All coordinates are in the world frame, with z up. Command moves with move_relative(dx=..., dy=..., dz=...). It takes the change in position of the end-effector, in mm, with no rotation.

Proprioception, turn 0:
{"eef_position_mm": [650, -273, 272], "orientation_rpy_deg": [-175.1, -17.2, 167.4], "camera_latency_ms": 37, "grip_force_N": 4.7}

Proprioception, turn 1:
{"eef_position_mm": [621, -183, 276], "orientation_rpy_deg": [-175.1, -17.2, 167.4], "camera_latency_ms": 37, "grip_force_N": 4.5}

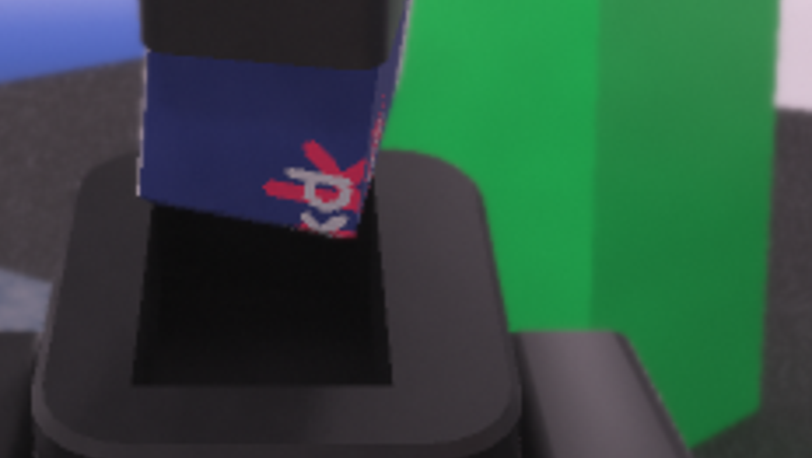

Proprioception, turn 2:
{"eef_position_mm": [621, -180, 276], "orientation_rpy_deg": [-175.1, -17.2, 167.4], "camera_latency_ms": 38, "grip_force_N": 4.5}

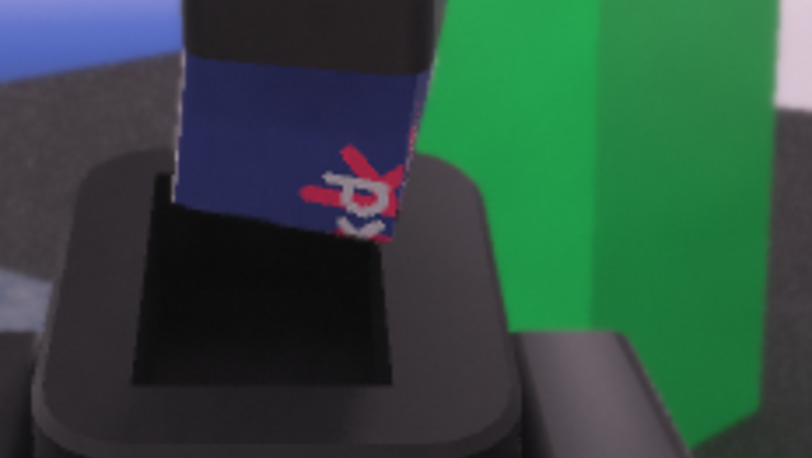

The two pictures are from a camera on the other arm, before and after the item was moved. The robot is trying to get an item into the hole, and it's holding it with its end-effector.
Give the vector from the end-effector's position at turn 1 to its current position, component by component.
[0, 3, 0]
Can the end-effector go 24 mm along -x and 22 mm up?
move_relative(dx=-24, dy=0, dz=22)
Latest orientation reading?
[-175.1, -17.2, 167.4]
